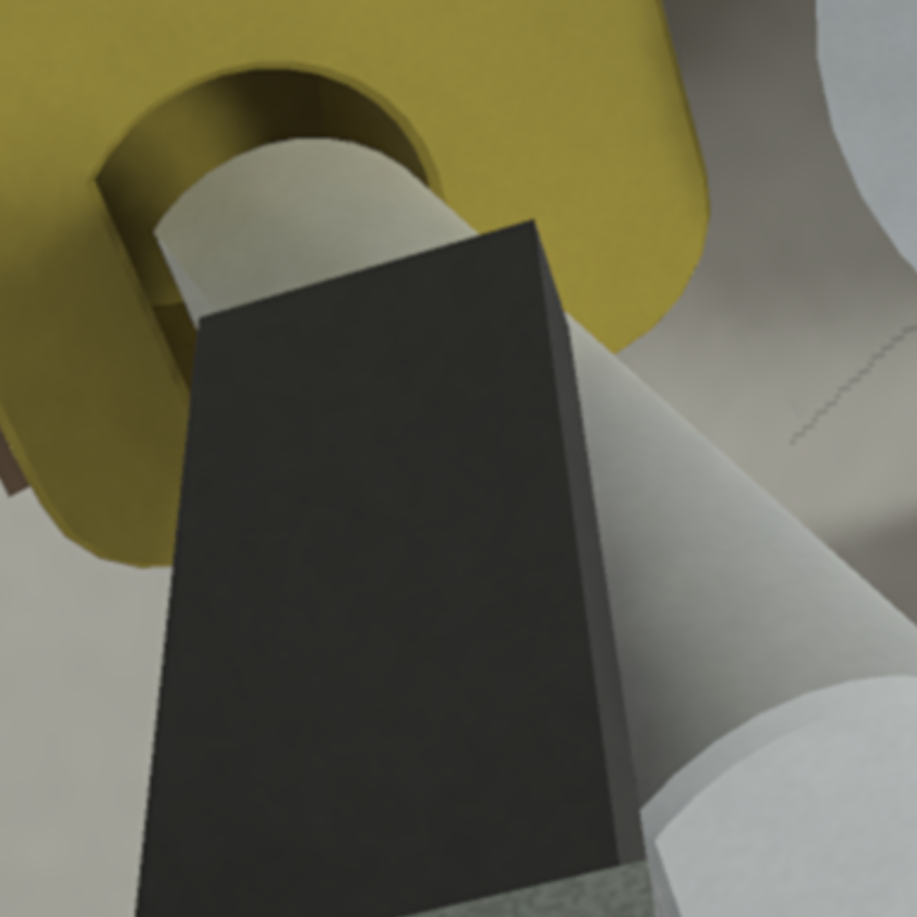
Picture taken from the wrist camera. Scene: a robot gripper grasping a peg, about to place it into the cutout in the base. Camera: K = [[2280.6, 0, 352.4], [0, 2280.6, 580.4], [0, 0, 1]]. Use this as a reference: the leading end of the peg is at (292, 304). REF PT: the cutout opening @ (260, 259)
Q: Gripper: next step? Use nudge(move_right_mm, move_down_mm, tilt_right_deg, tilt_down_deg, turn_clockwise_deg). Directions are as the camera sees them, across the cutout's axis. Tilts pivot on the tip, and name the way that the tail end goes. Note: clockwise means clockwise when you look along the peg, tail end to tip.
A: nudge(0.1, -0.4, 0, 0, 0)

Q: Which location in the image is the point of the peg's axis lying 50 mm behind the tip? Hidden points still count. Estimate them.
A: (635, 702)

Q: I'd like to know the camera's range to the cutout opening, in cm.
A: 15.4 cm

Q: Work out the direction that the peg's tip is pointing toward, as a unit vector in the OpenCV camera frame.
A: [-0.34, -0.47, 0.81]

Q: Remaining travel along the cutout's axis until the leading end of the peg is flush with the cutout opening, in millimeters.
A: 7 mm

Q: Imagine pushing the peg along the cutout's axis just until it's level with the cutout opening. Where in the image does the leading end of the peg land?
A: (259, 265)

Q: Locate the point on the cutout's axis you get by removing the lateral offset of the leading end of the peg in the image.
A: (294, 298)

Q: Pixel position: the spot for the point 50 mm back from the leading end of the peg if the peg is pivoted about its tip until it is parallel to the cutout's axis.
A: (634, 702)

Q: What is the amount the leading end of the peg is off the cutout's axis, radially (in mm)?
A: 0 mm
